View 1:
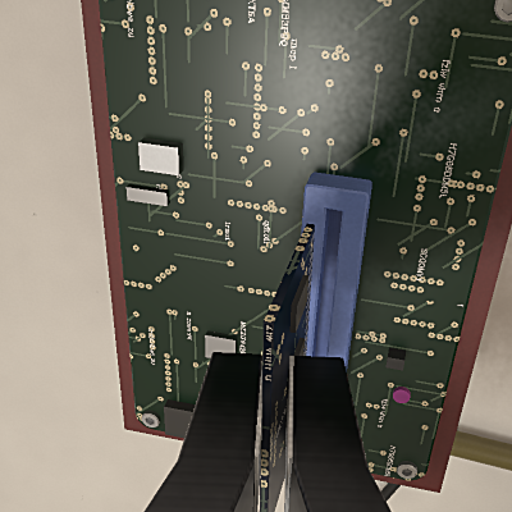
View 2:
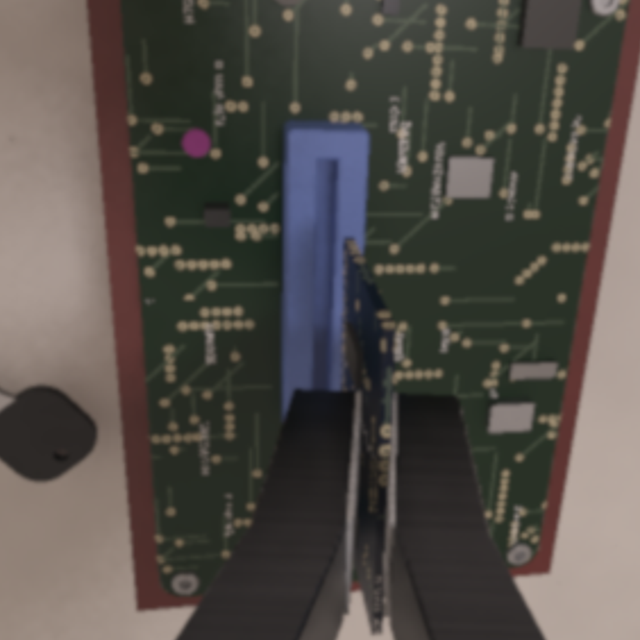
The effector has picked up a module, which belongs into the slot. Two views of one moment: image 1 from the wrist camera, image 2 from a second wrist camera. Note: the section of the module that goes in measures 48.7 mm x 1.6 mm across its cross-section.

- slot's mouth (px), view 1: (323, 309)
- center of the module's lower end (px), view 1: (304, 329)
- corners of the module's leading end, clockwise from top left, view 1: (306, 225), (315, 226), (302, 415), (295, 414)
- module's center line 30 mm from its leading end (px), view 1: (270, 427)
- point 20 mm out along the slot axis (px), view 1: (307, 360)
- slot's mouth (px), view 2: (324, 299)
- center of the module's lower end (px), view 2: (345, 376)
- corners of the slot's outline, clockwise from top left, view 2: (318, 160), (338, 160), (329, 419), (311, 420)
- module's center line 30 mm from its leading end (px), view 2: (378, 480)
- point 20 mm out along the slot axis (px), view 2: (339, 348)
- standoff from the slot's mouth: 17.8 mm
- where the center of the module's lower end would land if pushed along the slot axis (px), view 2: (331, 330)
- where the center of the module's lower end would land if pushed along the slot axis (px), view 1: (319, 285)
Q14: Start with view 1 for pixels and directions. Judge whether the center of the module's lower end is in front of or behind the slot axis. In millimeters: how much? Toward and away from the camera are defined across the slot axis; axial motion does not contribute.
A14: in front, 5.9 mm
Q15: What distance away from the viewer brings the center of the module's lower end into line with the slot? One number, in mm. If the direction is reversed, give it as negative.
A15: 5.9
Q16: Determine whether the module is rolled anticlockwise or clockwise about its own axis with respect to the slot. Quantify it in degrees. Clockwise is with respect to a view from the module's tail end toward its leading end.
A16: anticlockwise, 1°
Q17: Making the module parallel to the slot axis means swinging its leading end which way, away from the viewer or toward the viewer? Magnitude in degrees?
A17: 0°
